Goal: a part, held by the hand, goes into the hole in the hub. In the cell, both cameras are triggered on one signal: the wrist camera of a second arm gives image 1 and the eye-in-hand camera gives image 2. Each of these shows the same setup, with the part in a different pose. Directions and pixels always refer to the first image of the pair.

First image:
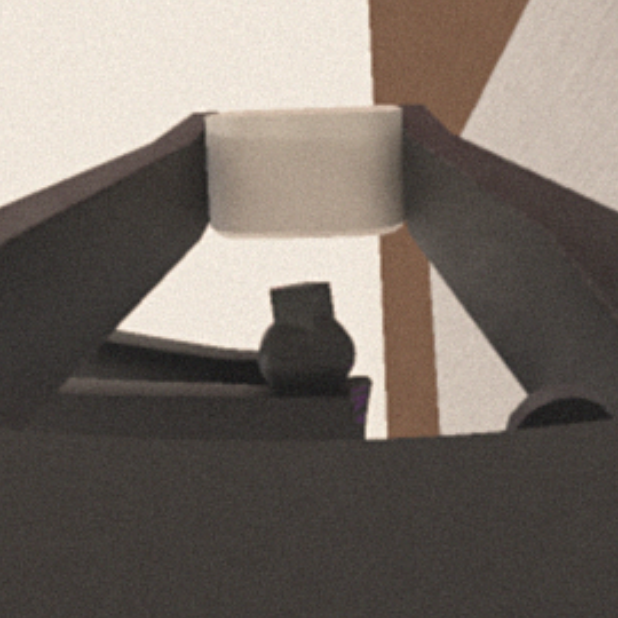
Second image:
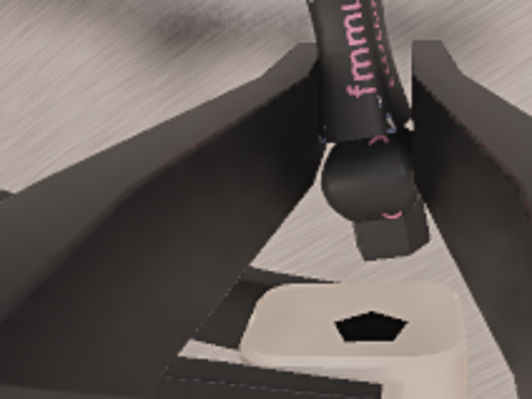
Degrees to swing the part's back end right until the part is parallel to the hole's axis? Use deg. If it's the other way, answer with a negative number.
-5

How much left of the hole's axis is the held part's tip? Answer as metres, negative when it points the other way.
-0.0009

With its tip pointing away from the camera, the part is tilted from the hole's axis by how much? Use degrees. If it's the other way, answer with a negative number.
9

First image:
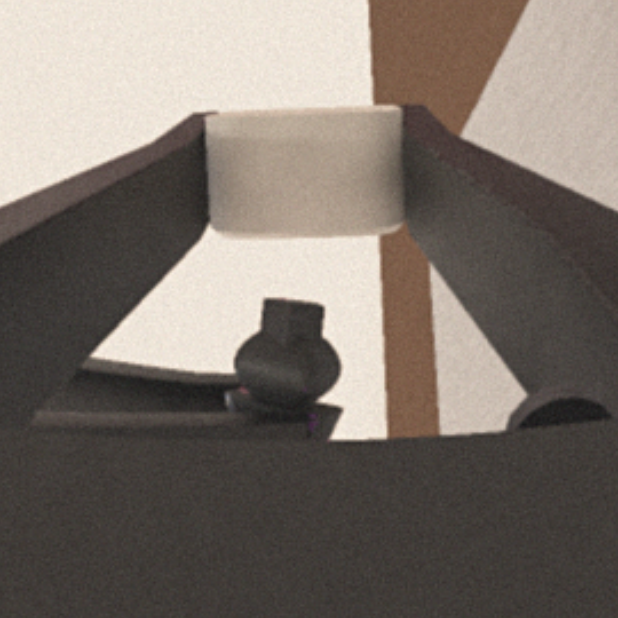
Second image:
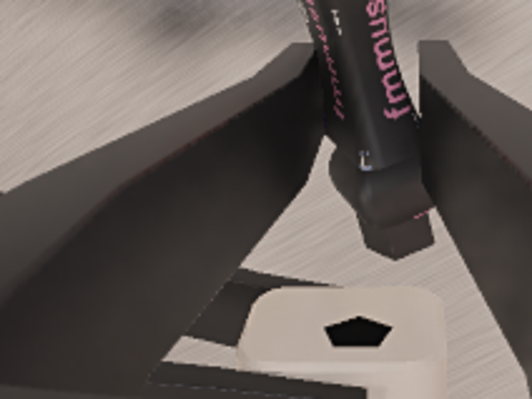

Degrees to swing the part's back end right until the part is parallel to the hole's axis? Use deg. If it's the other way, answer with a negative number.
9

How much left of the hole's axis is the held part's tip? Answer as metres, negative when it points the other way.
-0.0006

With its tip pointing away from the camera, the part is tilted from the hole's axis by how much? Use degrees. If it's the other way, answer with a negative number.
10

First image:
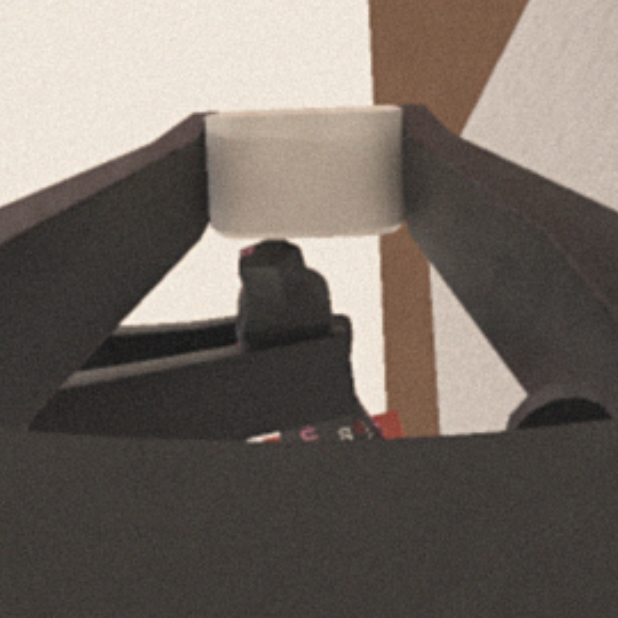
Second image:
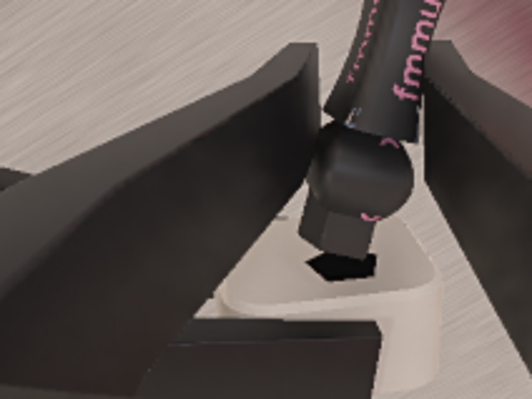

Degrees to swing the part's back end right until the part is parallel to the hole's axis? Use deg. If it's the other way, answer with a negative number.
-13

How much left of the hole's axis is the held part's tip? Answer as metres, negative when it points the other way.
0.0045

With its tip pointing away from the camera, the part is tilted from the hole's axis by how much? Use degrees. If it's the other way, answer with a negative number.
-17
